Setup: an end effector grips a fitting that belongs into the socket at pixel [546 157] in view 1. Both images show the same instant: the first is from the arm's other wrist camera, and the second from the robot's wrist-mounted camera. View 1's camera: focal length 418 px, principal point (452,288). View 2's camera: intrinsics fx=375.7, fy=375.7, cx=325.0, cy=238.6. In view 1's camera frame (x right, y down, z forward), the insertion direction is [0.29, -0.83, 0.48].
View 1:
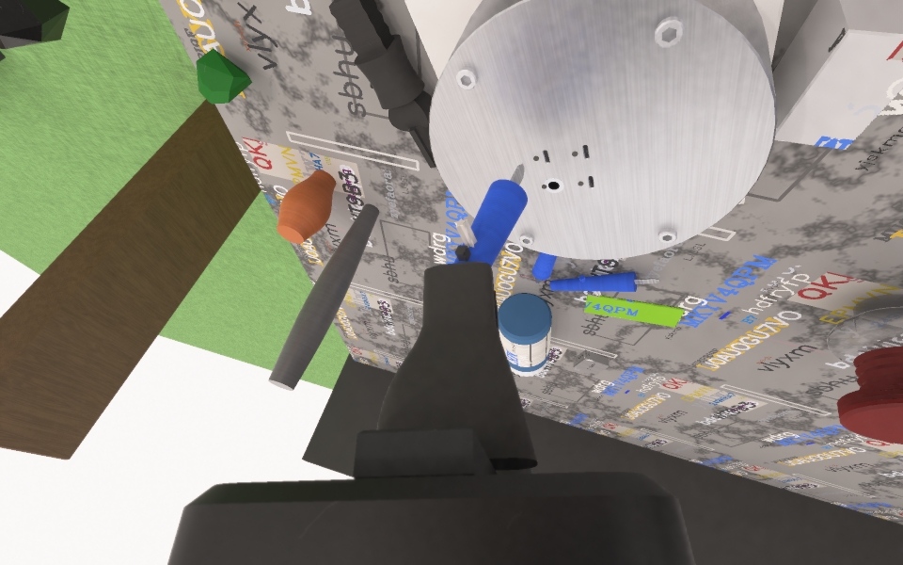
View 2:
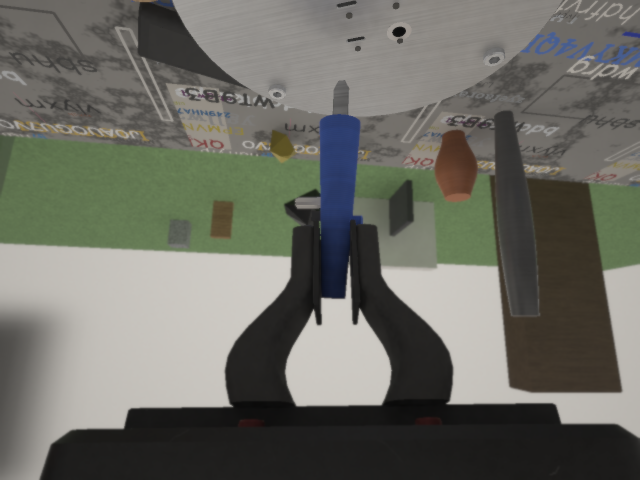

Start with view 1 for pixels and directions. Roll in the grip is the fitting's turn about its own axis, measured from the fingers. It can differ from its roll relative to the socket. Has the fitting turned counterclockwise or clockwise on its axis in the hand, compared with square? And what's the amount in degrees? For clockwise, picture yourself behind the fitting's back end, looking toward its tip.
15 degrees counterclockwise
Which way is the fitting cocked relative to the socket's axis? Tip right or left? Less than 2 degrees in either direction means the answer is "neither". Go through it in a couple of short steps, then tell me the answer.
Tip at (523,166)
30 mm back along its center line: (491,228)
If it were straight, that would be at (503,232)
The difference has a component of 13.0 px left
At about 3.21 px/mm, that's 13.0 / 3.21 = 4.0 mm
Its back end leans asin(4.0 / 30) = 8° that way, so its tip points right
So: right
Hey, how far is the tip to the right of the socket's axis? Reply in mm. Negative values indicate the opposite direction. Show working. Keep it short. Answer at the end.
Tip at (523,166), socket at (546,157)
Gap along the axis ≈ 10.8 mm
Pushed straight in, it lands at (529,145)
Its miss has a component of 19.3 px left
Scale that way ≈ 2.79 px/mm
Offset = 19.3 / 2.79 = 6.9 mm
So: -6.9
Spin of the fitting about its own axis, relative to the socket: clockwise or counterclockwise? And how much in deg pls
1 degree counterclockwise
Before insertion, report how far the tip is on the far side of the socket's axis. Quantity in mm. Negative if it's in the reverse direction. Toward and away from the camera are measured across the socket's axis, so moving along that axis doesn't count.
-3.1
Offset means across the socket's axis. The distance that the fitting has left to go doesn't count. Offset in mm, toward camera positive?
3.1 mm
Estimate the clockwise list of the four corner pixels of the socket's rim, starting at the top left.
(542,150), (546,150), (549,162), (546,163)
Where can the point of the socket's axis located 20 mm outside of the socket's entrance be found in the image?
(535,196)
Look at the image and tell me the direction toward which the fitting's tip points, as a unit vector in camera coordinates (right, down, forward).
[0.41, -0.78, 0.46]
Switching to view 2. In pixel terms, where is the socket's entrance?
(355,39)
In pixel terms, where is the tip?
(341,80)
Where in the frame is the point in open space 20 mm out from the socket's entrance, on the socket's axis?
(355,93)
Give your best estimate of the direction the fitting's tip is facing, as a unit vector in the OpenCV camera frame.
[0.04, -0.99, 0.11]
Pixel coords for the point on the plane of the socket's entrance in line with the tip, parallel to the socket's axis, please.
(342,53)
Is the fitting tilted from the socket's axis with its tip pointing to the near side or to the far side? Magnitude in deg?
8 degrees to the near side
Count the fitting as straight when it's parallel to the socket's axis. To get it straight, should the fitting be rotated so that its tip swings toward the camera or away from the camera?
Away from the camera
